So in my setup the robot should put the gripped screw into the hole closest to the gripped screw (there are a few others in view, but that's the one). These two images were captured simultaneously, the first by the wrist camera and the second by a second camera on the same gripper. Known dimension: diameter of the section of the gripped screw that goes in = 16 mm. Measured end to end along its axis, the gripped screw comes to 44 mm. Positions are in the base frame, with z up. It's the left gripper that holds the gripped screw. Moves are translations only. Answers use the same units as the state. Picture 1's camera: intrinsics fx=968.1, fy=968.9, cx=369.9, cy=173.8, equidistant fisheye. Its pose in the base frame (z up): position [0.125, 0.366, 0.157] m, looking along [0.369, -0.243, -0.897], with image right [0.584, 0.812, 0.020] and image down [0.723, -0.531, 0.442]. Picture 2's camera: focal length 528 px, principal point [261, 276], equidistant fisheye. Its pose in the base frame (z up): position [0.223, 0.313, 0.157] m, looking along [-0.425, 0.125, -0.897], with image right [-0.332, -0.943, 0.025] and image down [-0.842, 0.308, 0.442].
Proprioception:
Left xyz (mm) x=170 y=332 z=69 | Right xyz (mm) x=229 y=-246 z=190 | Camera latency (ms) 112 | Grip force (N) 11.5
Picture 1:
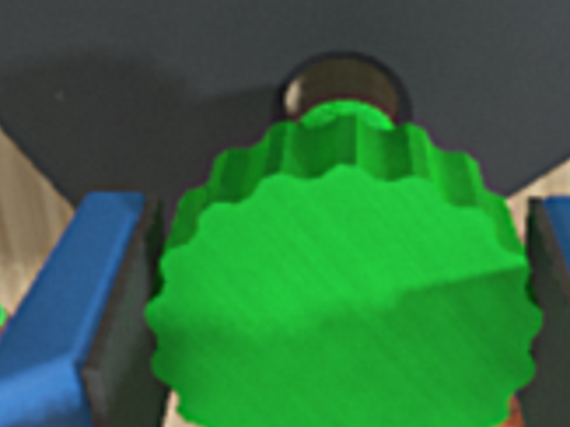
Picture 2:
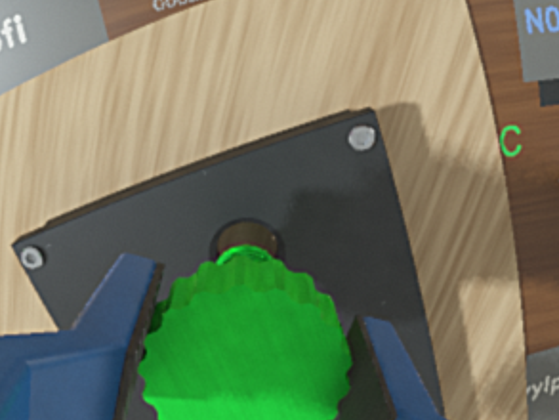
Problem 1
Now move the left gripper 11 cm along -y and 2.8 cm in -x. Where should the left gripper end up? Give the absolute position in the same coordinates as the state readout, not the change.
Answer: x=142 y=222 z=69
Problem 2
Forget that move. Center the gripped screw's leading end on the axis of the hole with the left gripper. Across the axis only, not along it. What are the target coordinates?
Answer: x=170 y=332 z=69
